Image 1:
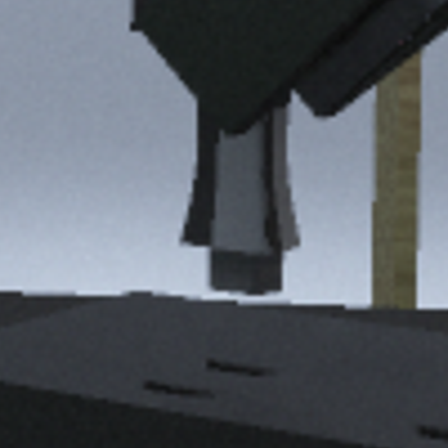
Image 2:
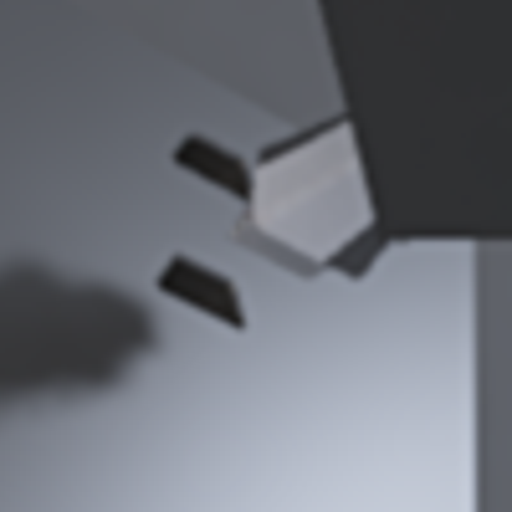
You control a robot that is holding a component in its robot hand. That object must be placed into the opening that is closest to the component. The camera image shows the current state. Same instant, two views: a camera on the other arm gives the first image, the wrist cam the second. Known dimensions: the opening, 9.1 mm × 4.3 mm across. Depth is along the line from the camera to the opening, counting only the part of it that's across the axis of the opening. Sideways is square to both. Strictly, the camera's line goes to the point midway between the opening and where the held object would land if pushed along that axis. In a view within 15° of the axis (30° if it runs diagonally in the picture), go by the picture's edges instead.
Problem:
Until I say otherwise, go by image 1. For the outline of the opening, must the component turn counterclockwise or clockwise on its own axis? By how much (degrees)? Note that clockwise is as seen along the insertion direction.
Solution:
0 degrees
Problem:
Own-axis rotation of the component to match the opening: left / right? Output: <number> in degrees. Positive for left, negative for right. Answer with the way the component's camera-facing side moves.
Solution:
0
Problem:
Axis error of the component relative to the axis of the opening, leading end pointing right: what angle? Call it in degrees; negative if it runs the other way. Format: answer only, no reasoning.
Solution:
0
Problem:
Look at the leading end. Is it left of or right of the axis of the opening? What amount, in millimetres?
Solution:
0 mm
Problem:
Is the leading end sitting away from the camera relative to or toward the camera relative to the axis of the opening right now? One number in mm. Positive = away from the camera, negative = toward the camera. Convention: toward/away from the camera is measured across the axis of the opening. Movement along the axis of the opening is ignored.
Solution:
0
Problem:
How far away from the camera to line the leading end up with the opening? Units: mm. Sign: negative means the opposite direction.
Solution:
0
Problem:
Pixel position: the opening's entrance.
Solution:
[237, 368]
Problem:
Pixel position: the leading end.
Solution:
[239, 290]
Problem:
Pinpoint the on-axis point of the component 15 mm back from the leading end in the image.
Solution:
[241, 158]
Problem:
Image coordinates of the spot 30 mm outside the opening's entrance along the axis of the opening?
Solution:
[243, 105]
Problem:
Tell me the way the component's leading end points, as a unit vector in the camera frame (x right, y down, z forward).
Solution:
[-0.01, 1.00, 0.05]
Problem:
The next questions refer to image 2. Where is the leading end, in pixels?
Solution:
[270, 241]
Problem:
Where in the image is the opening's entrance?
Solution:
[203, 288]
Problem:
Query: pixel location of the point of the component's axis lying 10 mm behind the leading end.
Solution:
[351, 185]
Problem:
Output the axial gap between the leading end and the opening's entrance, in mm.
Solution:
9 mm
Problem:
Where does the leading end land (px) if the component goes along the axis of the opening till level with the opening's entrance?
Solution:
[203, 288]
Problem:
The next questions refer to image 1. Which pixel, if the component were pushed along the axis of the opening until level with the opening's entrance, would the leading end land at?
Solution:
[237, 368]
